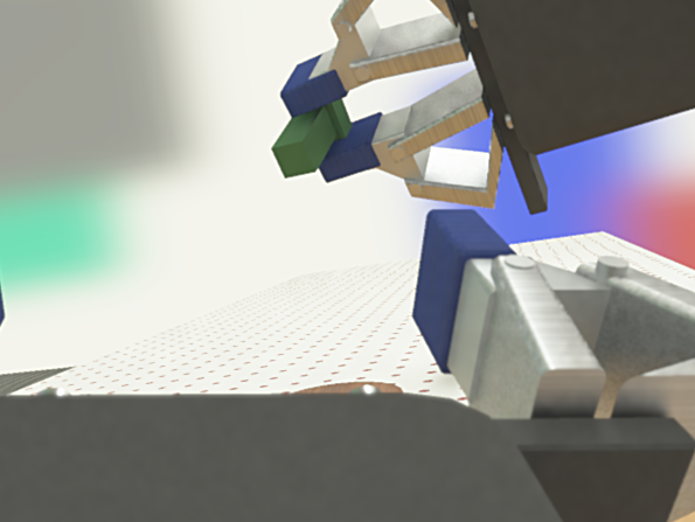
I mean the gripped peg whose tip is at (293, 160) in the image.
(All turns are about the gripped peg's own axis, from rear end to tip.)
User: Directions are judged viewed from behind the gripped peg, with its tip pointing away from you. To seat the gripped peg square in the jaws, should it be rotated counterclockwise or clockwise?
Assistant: Clockwise
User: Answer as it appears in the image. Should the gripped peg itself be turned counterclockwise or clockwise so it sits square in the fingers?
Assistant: Counterclockwise
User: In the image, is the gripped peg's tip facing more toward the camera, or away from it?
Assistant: Toward
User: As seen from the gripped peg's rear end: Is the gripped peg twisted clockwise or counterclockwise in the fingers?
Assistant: Counterclockwise
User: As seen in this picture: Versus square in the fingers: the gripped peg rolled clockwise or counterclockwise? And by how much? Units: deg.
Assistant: 5° clockwise
